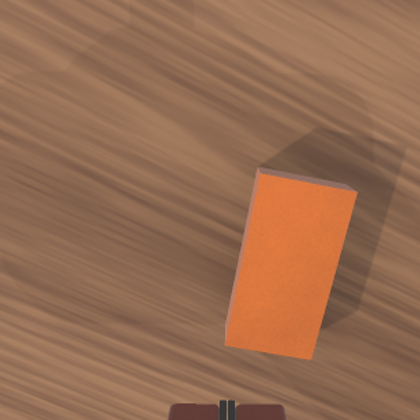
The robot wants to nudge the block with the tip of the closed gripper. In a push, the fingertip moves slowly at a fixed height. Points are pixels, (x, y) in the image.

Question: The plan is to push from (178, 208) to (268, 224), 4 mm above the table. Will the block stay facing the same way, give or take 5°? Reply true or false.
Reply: false
